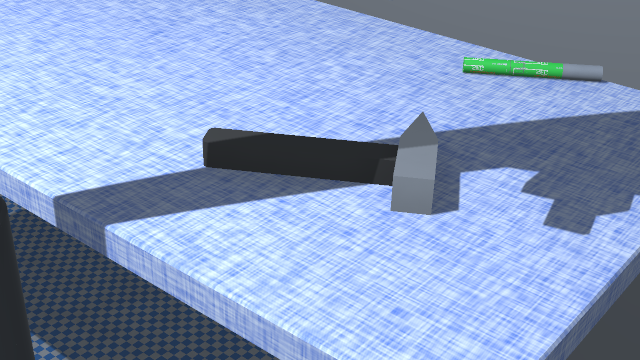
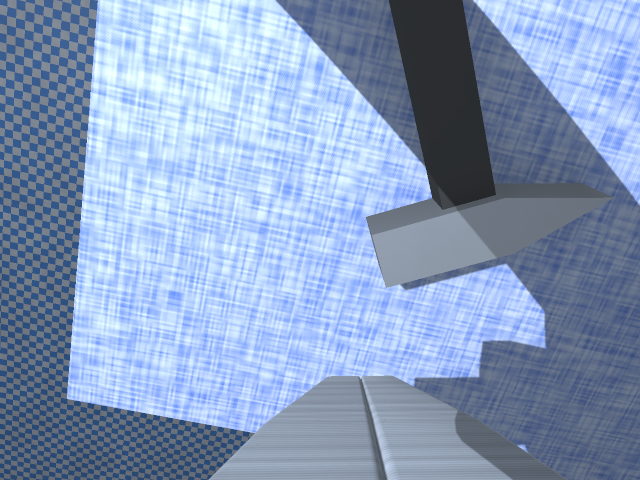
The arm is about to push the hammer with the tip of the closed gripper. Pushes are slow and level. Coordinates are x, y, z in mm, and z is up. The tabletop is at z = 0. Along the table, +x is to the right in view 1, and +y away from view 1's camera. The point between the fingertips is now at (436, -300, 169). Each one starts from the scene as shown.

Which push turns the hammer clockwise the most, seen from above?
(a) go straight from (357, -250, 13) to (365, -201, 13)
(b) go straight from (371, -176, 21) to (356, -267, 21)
(a)
